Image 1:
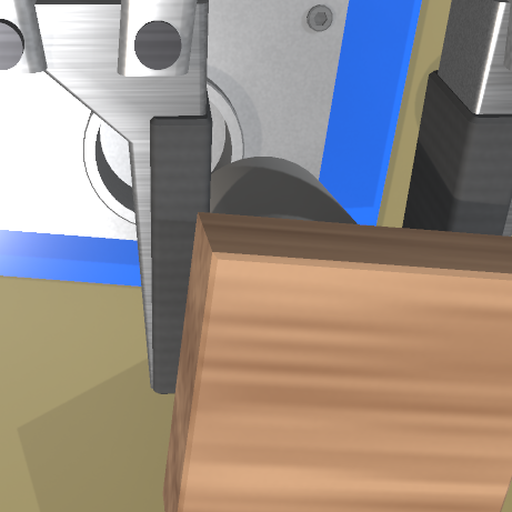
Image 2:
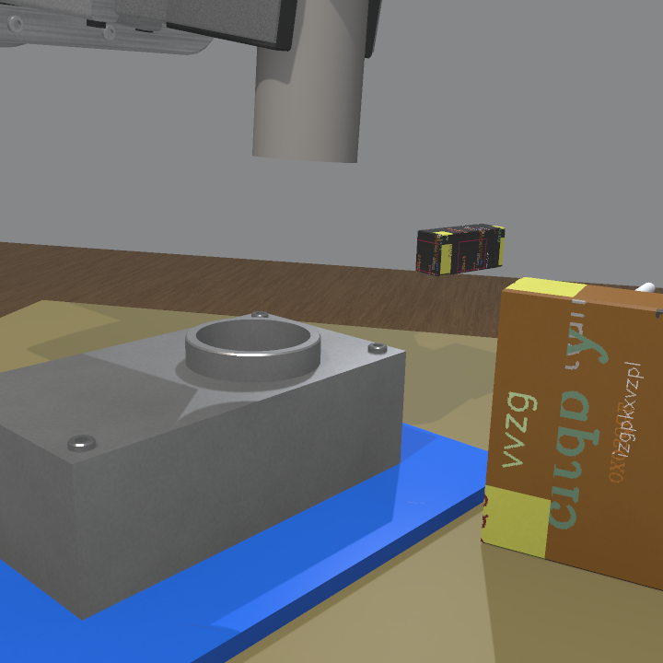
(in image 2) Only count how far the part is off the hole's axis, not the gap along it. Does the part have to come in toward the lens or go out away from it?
in
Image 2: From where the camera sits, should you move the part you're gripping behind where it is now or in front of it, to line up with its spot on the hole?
In front
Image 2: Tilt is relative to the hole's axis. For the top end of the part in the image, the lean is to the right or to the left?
right
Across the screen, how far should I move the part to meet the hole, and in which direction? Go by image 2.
12.5 mm to the left
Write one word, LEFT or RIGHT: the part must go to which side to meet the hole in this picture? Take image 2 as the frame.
LEFT
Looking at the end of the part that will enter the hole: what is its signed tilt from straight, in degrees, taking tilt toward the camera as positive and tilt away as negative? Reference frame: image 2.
3°
